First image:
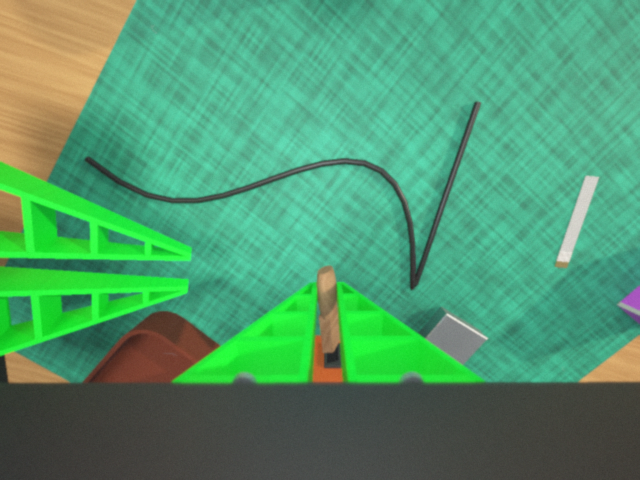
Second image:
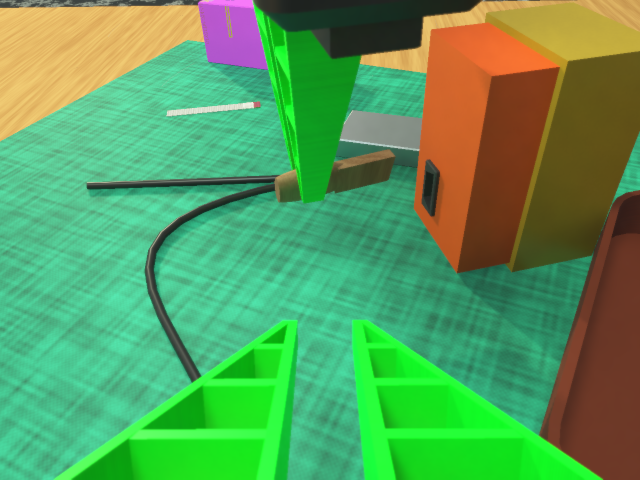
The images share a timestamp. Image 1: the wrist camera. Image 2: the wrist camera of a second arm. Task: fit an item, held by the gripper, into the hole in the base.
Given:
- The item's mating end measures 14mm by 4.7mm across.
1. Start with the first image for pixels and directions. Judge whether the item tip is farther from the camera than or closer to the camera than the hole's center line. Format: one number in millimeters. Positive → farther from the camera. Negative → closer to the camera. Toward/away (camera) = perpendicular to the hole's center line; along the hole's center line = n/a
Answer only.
-14.0

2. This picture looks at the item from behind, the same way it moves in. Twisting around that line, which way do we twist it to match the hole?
Counterclockwise.

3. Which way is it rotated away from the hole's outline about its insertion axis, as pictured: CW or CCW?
CW

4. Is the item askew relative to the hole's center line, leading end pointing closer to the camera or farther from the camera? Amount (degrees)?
1 deg closer

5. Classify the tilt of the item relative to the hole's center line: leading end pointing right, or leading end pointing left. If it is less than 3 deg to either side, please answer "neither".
Right

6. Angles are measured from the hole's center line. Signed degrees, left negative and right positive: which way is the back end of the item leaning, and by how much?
-5°

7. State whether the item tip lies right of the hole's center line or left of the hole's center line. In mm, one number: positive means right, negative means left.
0.0
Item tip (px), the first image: [332, 345]
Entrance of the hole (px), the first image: [332, 353]
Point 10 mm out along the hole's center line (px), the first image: [332, 338]
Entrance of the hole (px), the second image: [428, 188]
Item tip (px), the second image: [389, 163]
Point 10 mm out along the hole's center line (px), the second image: [402, 193]
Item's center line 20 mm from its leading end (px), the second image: [336, 176]
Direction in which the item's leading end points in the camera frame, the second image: [0.95, -0.25, 0.21]
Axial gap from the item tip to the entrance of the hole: 16.0 mm
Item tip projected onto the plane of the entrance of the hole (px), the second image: [432, 156]
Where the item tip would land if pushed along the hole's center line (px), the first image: [332, 371]

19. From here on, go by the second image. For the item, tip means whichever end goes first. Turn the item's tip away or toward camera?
toward
